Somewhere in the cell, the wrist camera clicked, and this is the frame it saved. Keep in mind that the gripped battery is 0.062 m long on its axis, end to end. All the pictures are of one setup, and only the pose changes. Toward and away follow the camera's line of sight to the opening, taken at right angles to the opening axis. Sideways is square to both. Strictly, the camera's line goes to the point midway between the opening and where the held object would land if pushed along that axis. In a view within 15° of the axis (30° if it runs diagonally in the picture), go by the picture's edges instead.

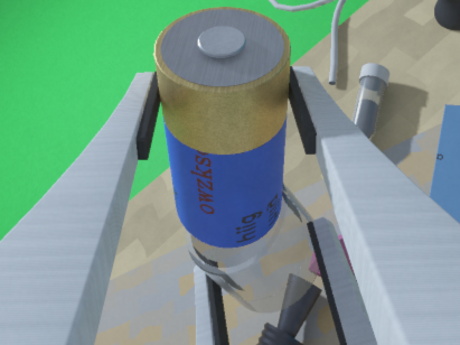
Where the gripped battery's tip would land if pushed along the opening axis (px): (241, 211)

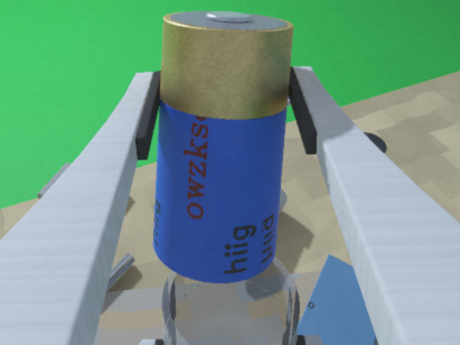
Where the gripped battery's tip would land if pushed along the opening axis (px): (214, 281)

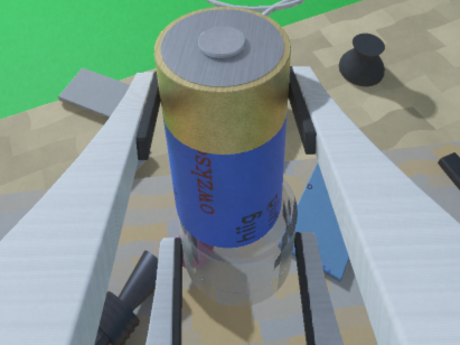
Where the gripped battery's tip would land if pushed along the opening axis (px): (228, 204)

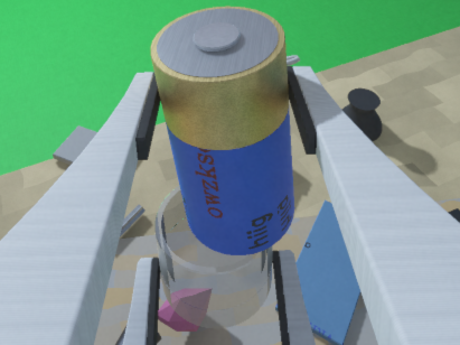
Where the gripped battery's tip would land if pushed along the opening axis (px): (240, 225)

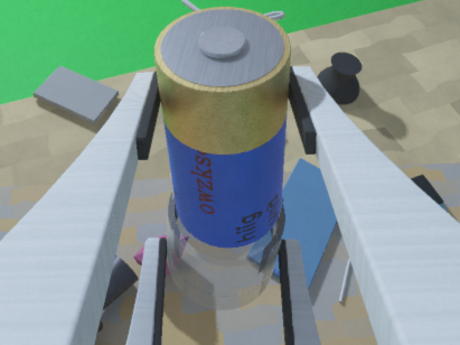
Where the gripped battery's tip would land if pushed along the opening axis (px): (226, 208)

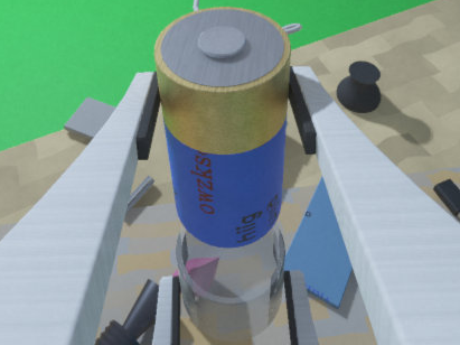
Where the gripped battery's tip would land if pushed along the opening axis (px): (230, 246)

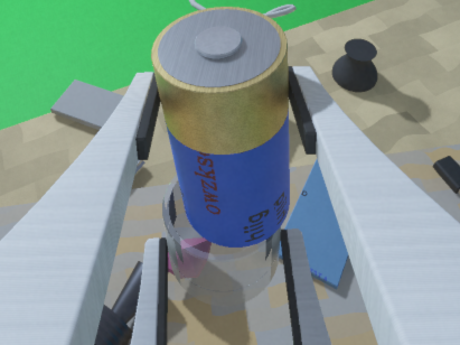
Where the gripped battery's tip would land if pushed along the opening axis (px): (236, 201)

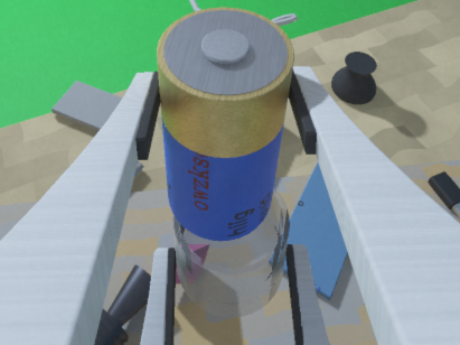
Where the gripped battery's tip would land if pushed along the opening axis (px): (219, 207)
